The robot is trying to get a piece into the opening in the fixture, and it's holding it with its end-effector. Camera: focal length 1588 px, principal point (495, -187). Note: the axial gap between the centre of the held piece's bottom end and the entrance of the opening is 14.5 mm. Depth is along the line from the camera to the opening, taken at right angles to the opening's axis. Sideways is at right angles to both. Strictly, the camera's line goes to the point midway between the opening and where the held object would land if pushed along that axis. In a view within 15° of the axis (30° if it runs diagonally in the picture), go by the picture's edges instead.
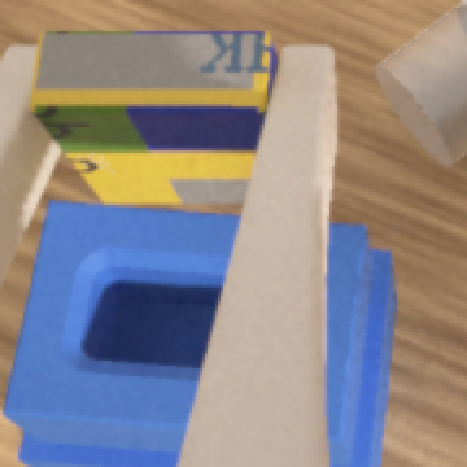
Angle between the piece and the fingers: 51°
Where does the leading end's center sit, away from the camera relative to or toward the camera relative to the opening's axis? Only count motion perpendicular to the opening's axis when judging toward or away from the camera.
Away
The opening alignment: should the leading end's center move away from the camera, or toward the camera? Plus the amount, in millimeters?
8.4 mm toward
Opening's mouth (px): (189, 316)
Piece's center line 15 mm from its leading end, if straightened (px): (183, 119)
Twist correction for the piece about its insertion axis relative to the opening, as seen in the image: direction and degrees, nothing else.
clockwise 4°
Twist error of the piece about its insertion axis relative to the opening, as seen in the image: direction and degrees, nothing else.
counterclockwise 4°
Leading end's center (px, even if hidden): (204, 169)
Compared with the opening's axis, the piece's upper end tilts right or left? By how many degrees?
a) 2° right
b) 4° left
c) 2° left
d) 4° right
c
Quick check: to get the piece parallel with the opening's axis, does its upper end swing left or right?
Right
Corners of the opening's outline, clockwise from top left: (93, 261), (301, 277), (289, 372), (74, 355)
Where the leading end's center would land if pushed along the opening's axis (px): (222, 210)
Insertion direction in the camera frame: [-0.03, 0.50, 0.86]
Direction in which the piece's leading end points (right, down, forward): [0.00, 0.48, 0.88]
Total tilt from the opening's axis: 2°
